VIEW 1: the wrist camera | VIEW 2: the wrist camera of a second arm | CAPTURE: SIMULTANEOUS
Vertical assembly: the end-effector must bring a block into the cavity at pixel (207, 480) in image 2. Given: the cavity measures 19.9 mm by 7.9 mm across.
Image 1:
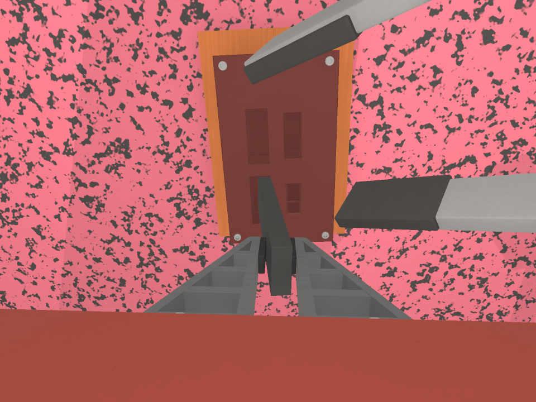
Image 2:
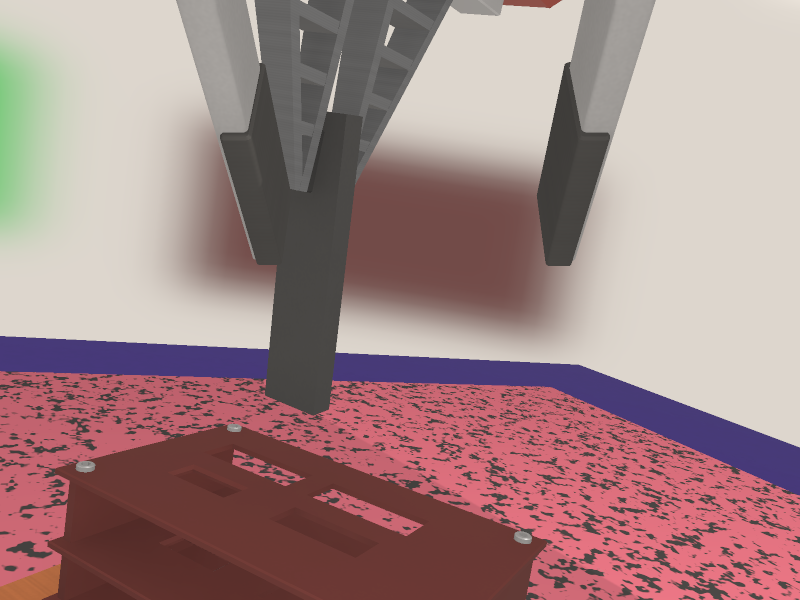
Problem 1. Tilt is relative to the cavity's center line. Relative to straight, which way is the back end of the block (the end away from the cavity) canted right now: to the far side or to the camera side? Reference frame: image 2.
Camera side

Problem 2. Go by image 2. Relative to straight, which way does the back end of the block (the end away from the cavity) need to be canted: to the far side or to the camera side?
Far side

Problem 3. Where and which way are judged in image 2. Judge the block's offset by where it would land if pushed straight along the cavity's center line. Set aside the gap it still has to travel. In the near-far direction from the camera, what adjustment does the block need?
Move it nearer the camera.

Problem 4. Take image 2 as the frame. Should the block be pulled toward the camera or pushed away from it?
pulled

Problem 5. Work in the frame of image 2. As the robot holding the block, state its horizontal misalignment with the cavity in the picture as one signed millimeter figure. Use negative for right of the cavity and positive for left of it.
-22.3 mm

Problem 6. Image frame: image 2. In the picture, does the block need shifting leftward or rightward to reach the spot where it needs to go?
It needs shifting leftward.

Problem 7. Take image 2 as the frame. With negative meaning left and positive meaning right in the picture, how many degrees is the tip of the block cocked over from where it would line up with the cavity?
2°

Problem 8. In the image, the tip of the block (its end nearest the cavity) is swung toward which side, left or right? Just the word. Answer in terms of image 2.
right

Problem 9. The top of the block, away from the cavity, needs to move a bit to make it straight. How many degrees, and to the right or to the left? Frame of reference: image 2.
2° to the right
